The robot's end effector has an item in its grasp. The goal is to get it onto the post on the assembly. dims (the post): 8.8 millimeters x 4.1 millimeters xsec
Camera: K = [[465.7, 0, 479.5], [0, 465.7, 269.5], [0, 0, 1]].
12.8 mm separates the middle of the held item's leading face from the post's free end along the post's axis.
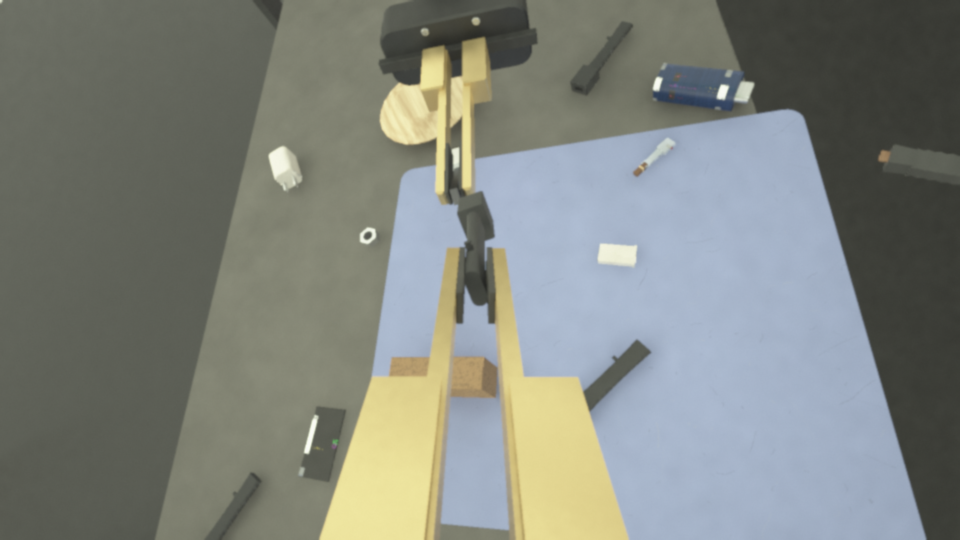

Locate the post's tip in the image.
(455, 196)
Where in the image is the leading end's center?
(476, 210)
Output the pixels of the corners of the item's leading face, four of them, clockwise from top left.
(458, 198), (482, 190), (493, 221), (470, 229)
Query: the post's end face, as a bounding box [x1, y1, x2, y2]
[449, 188, 461, 205]
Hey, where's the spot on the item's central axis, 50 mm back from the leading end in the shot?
(476, 247)
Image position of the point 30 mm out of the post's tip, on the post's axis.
(452, 214)
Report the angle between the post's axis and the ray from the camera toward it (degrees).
16.0°
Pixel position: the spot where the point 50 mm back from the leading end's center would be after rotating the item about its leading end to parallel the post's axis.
(475, 247)
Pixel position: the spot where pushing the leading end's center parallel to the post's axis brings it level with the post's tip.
(476, 203)
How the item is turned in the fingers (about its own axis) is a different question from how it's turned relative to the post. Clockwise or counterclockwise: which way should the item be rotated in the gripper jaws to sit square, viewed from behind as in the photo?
Clockwise
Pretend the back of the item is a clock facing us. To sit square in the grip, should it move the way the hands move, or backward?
It should move the way the hands move, 20.1°.
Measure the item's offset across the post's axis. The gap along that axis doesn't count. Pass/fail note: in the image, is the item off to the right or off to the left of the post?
Off to the right
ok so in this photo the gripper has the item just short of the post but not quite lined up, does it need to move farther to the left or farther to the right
farther to the left
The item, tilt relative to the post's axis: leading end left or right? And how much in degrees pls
left, 0.3°
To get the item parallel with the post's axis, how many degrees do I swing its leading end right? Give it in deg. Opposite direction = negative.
0.3
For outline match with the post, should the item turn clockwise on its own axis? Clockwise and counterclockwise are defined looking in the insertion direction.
yes
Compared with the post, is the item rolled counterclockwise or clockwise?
counterclockwise
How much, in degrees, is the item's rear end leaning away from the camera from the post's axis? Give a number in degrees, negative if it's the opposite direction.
0.3
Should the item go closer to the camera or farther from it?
Closer
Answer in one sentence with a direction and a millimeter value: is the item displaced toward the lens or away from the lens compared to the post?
It is displaced 2.2 mm away from the lens.
